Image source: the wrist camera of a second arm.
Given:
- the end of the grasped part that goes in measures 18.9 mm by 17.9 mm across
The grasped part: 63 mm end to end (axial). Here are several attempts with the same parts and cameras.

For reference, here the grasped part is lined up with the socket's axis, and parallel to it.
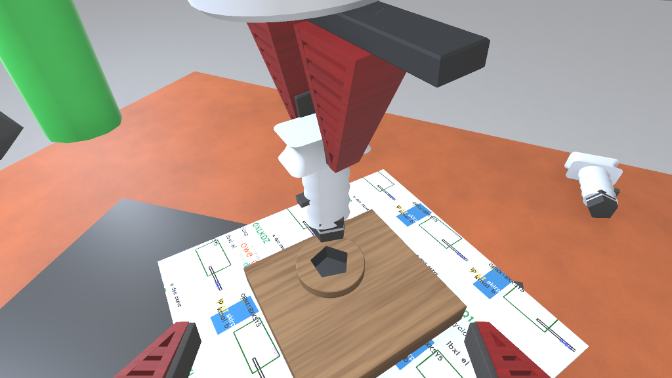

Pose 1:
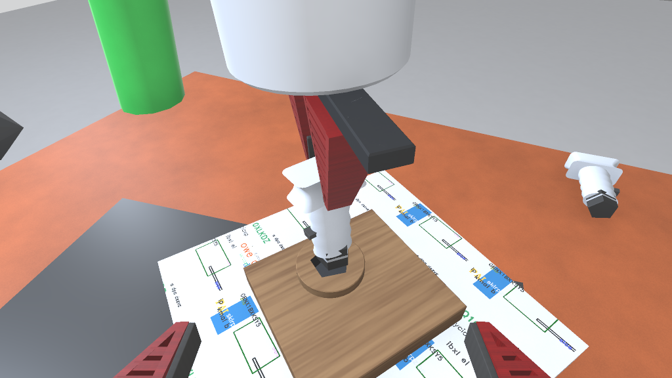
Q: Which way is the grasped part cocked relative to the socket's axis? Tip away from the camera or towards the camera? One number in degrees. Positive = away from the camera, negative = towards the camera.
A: -5

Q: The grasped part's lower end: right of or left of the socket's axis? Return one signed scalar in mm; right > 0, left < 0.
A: 2.2
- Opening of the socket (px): (330, 261)
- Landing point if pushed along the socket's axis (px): (334, 259)
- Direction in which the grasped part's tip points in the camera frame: [0.07, 0.81, 0.59]

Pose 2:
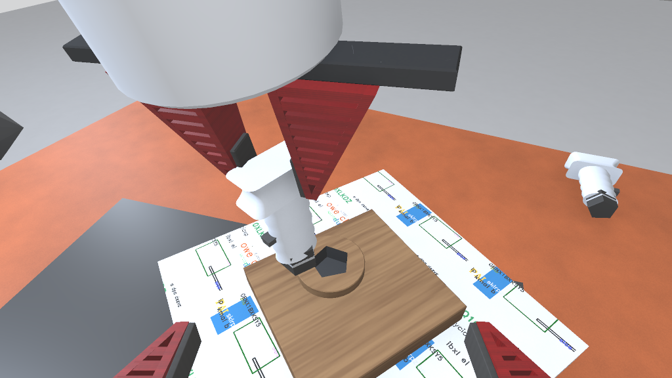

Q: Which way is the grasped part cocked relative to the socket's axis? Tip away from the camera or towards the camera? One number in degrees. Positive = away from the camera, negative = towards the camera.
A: -3

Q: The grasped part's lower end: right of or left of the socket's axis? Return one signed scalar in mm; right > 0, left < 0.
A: -16.4
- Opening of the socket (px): (330, 261)
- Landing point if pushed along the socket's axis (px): (302, 277)
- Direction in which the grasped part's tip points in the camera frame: [0.09, 0.77, 0.63]

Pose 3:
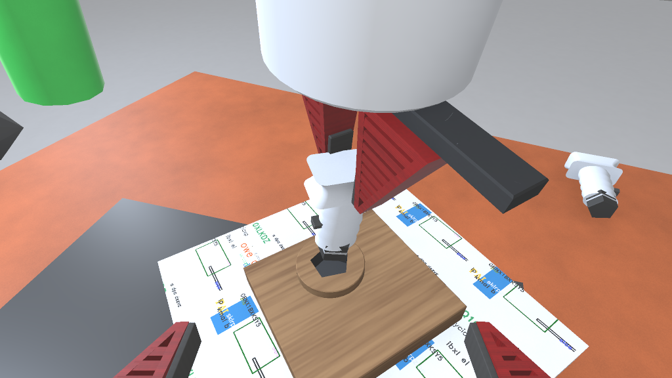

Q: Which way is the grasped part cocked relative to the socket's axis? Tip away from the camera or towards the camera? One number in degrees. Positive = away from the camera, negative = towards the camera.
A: 5

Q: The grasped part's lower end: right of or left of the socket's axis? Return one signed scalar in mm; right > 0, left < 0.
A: 1.9
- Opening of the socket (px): (330, 261)
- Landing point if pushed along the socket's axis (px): (333, 259)
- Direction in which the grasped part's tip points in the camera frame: [-0.14, 0.69, 0.71]

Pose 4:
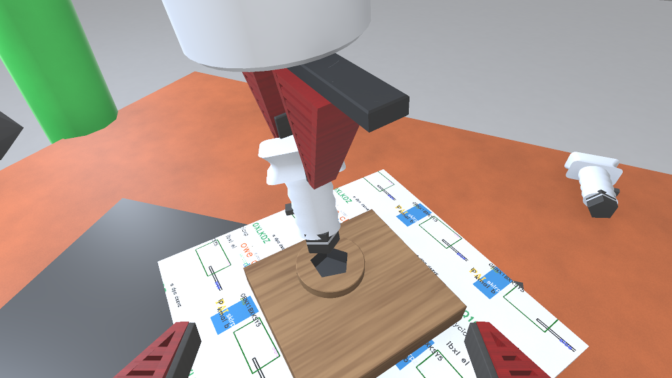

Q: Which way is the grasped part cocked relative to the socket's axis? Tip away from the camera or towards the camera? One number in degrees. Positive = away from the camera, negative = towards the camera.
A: -9

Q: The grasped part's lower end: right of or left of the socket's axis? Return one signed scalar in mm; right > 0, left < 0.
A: -3.7
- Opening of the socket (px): (330, 261)
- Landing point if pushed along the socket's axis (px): (323, 256)
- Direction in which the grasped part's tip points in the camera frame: [0.15, 0.83, 0.54]

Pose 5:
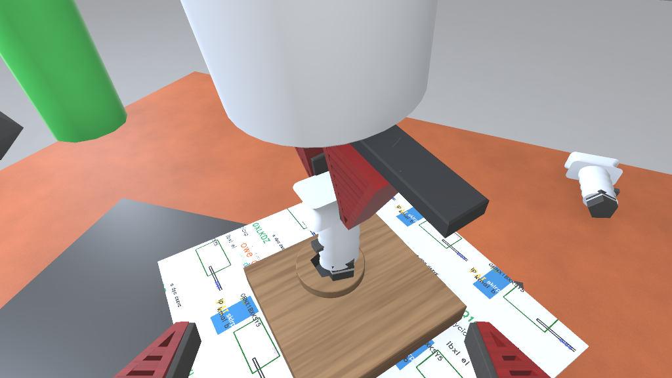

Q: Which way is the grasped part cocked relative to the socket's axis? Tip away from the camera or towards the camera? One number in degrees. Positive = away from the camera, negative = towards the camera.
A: 0

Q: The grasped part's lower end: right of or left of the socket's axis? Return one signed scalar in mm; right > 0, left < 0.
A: 5.2
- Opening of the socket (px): (330, 261)
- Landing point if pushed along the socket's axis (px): (339, 267)
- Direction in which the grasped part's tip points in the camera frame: [0.02, 0.75, 0.66]

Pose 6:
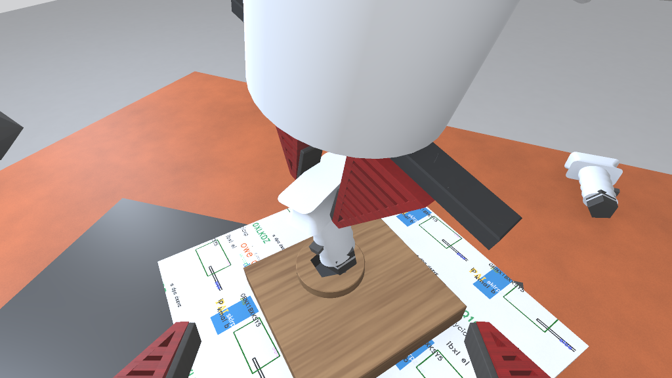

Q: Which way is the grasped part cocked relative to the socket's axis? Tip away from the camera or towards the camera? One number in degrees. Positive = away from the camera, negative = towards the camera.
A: 3

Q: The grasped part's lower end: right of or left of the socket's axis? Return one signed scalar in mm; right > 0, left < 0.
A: 5.7
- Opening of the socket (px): (330, 261)
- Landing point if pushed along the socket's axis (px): (340, 262)
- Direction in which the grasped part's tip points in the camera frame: [0.16, 0.71, 0.69]
